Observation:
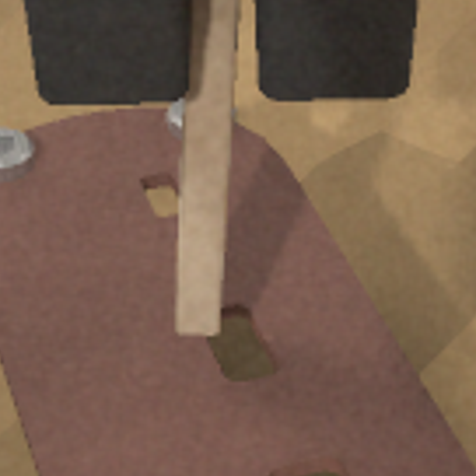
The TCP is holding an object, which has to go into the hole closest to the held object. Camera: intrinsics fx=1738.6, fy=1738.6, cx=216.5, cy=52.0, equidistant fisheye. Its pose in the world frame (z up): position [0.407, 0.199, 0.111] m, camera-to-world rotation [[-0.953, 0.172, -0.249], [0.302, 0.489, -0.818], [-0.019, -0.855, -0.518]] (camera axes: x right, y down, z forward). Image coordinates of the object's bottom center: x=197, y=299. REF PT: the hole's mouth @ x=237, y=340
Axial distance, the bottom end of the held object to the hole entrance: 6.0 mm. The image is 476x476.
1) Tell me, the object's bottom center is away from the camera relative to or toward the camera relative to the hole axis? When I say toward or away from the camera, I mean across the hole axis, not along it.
Toward
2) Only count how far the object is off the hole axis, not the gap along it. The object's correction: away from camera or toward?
Away from the camera.
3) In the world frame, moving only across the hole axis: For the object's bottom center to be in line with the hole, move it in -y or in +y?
-y
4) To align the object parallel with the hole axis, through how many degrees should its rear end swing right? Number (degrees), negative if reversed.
-4
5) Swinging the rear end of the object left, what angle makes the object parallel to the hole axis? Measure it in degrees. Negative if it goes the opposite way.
+4
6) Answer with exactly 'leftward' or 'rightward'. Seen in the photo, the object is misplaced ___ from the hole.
leftward
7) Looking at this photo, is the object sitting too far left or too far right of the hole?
It's sitting too far left.
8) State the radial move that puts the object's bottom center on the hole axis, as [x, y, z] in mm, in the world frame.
[-3.5, -1.1, 0.0]
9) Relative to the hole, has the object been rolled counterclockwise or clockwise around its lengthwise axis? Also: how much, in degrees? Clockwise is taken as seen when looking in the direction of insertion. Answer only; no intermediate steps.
17° clockwise
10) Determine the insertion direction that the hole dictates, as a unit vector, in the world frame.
[0.00, 0.00, -1.00]
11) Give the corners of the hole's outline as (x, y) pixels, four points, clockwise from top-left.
x=195, y=311, x=245, y=300, x=282, y=370, x=230, y=382
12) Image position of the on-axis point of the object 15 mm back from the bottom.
x=205, y=139
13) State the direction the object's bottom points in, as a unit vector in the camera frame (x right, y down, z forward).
[-0.05, 0.85, 0.52]
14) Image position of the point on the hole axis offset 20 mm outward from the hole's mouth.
x=234, y=134
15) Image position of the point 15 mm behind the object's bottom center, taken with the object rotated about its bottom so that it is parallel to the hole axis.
x=192, y=139
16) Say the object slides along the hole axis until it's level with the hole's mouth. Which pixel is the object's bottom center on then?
x=199, y=358
